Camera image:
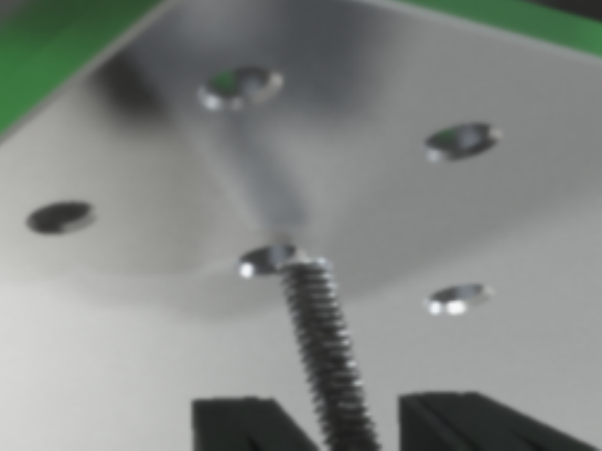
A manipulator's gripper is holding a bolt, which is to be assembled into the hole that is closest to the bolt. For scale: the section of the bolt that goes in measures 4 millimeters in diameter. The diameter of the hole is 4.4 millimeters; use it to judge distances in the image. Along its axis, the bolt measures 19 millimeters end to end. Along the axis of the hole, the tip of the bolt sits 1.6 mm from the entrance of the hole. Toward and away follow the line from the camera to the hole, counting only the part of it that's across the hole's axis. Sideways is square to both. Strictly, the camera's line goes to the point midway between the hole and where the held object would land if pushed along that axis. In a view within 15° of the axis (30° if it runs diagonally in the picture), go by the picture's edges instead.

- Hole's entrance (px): [270, 260]
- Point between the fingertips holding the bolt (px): [335, 439]
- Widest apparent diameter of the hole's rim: 59 px
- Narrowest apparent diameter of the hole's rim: 23 px
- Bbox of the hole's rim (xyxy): [241, 247, 299, 273]
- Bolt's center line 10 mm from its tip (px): [343, 416]
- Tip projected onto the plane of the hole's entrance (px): [294, 241]
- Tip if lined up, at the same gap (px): [277, 281]

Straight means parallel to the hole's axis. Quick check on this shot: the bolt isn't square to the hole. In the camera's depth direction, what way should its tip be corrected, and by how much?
Away from the camera, 10°

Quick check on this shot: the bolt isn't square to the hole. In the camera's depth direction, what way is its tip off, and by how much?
Toward the camera, 10°

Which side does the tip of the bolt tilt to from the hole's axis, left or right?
Right

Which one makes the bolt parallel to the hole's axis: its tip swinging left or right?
Left

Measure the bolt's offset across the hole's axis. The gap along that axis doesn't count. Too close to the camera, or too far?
Too close.

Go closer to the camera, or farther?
Farther.
